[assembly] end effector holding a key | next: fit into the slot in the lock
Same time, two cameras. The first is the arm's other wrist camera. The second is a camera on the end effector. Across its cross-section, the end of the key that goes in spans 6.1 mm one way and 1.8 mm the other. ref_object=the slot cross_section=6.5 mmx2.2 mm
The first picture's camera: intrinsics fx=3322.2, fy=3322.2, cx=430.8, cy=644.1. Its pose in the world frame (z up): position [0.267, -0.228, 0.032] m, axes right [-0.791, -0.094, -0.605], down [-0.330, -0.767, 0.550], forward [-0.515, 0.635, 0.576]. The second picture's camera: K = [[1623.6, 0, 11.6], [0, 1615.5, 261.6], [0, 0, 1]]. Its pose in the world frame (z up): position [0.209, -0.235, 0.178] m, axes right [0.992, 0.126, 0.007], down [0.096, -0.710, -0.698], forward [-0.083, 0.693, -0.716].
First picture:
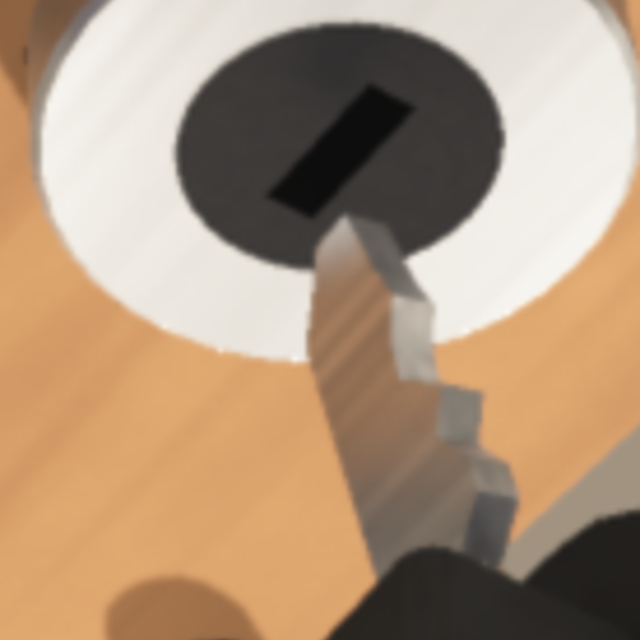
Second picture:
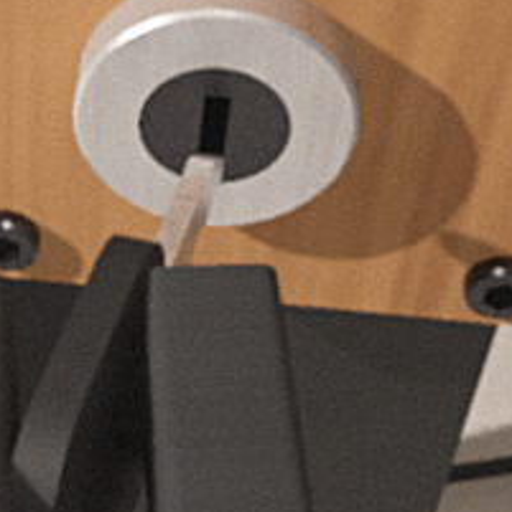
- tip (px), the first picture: (351, 236)
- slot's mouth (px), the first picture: (340, 151)
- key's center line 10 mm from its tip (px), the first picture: (423, 458)
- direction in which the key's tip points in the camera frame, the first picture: [-0.26, -0.82, 0.51]
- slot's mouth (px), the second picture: (214, 127)
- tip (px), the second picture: (210, 164)
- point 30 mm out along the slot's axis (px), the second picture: (196, 419)
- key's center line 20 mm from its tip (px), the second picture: (137, 345)
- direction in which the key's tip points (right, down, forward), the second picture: [0.34, -0.67, 0.66]
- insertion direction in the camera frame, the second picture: [0.13, -0.71, 0.69]
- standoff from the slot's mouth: 4 mm
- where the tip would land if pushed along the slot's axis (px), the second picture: (213, 127)
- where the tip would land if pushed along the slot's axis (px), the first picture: (342, 152)
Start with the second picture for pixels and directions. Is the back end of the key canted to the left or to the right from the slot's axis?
left
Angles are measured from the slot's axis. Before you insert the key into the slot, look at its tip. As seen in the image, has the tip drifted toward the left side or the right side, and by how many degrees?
The right side, 12.4 degrees
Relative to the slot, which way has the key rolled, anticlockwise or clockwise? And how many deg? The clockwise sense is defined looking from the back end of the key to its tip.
3.4° anticlockwise
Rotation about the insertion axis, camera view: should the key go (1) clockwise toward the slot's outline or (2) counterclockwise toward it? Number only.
1
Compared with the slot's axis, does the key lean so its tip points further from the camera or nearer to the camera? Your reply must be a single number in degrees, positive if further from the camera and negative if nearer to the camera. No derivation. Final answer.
1.0
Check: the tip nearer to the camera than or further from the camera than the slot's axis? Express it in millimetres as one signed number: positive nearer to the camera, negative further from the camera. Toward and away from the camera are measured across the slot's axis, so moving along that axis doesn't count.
0
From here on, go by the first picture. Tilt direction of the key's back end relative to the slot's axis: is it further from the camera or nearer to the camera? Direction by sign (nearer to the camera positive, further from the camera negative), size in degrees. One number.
-8.5
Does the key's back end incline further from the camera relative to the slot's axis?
yes
